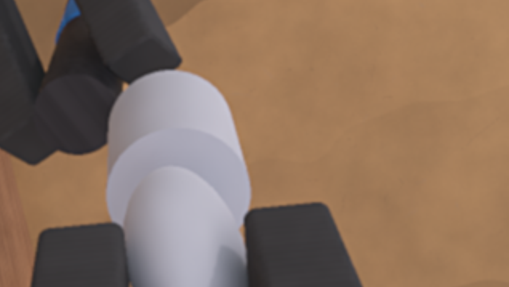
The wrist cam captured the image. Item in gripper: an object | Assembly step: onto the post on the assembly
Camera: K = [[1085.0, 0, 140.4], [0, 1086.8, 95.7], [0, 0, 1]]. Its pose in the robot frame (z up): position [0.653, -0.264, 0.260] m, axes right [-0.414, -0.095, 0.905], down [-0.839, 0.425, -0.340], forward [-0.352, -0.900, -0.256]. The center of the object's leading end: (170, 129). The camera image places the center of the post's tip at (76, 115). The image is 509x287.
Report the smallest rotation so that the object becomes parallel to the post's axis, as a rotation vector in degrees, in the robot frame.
[-3, 0, 0]
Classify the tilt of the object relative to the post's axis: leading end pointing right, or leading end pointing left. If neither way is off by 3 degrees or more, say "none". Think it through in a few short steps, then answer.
Leading end at (170, 129)
30 mm back along its center line: (181, 215)
If it were straight, that would be at (169, 218)
The difference has a component of 11.0 px right
At about 8.24 px/mm, that's 11.0 / 8.24 = 1.3 mm
Its back end leans asin(1.3 / 30) = 2° that way, so its leading end points left
Answer: none
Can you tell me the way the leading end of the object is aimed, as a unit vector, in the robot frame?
[-0.06, -0.99, -0.15]
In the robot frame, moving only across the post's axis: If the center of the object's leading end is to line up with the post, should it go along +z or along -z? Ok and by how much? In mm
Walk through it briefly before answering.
Move right ≈ -14.1 mm, along [-0.52, -0.05, 0.85]
Move farther from the camera ≈ 0.9 mm, along [-0.85, 0.11, -0.51]
z: -14.1 × 0.85 + 0.9 × -0.51 = -12.4 mm
Answer: 12.4 mm -z
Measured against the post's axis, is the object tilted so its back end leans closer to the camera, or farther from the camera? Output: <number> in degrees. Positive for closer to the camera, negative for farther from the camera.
1
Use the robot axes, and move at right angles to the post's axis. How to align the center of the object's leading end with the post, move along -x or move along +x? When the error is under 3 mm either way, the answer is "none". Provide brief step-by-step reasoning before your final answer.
Move right ≈ -14.1 mm, along [-0.52, -0.05, 0.85]
Move farther from the camera ≈ 0.9 mm, along [-0.85, 0.11, -0.51]
x: -14.1 × -0.52 + 0.9 × -0.85 = 6.6 mm
Answer: +x
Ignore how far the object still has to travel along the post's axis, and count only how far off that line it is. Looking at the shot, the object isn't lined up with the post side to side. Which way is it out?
Right
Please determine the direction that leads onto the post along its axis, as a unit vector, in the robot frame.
[-0.07, -0.99, -0.10]
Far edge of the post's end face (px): (71, 155)
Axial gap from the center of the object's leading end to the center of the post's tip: 3.1 mm
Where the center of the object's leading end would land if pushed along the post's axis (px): (170, 121)
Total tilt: 3 degrees
